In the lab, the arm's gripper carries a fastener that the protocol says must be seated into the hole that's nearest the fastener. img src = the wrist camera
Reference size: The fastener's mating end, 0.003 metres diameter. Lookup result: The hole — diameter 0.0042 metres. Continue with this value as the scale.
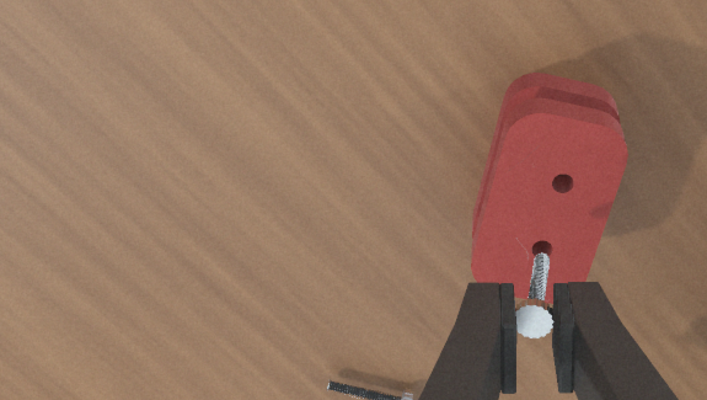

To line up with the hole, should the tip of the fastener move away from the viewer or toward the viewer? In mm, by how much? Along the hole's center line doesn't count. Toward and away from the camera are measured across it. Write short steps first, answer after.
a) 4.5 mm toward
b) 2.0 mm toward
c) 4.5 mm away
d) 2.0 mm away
Tip at (542, 259), hole at (542, 249)
Gap along the axis ≈ 10.8 mm
Pushed straight in, it lands at (539, 230)
Its miss has a component of 19.4 px toward the viewer
Scale that way ≈ 4.29 px/mm
Offset = 19.4 / 4.29 = 4.5 mm
Answer: c

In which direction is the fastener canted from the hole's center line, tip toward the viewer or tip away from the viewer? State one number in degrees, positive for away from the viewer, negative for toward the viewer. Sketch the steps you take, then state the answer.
Tip at (542, 259)
20 mm back along its center line: (533, 320)
If it were straight, that would be at (547, 320)
The difference has a component of 0.2 px away from the viewer
At about 4.7 px/mm, that's 0.2 / 4.7 = 0.0 mm
Its back end leans asin(0.0 / 20) = 0° that way
Answer: 0

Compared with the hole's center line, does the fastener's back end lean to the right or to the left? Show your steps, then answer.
Tip at (542, 259)
20 mm back along its center line: (533, 320)
If it were straight, that would be at (547, 320)
The difference has a component of 14.0 px to the left
At about 5.76 px/mm, that's 14.0 / 5.76 = 2.4 mm
Its back end leans asin(2.4 / 20) = 7° that way, so its tip points to the right
Answer: left

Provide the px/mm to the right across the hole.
5.0

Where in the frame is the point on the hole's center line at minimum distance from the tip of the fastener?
(544, 278)

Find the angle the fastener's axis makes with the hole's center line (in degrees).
7°
